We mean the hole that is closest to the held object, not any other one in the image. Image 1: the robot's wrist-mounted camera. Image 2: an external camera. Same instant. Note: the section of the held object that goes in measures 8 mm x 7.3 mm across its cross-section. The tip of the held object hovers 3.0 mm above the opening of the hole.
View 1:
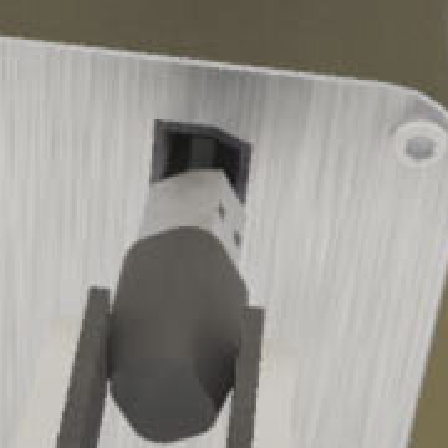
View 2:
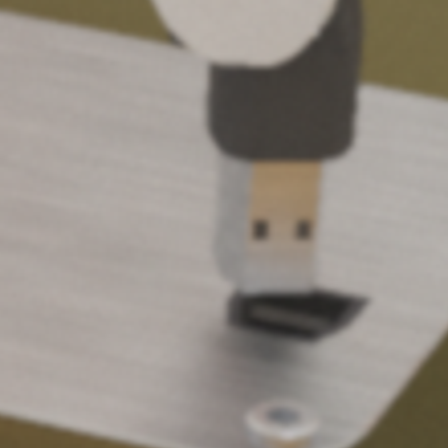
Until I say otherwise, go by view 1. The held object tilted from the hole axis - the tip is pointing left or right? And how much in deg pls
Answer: 1° right
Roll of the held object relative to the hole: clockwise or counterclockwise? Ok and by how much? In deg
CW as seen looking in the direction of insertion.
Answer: 31° counterclockwise
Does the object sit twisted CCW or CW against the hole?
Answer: It sits twisted 31° CCW.
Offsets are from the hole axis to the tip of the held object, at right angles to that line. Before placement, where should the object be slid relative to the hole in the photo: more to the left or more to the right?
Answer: It should be slid more to the left.
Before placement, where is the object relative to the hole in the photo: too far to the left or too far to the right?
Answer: It's too far to the right.
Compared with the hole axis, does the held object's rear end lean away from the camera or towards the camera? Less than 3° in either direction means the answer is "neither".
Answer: neither
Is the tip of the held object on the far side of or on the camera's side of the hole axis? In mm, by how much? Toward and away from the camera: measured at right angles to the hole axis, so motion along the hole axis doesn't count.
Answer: 1.8 mm to the far side
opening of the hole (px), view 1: x=199, y=169
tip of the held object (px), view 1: x=201, y=203
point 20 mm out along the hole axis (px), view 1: x=177, y=294
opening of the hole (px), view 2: x=290, y=309
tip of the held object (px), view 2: x=268, y=274
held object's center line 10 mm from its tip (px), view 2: x=277, y=161
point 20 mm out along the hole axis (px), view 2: x=305, y=83
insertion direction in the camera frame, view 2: [-0.05, 0.91, 0.41]
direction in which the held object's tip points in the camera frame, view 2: [-0.07, 0.91, 0.40]
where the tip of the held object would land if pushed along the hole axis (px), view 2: x=266, y=308
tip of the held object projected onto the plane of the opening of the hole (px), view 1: x=204, y=185
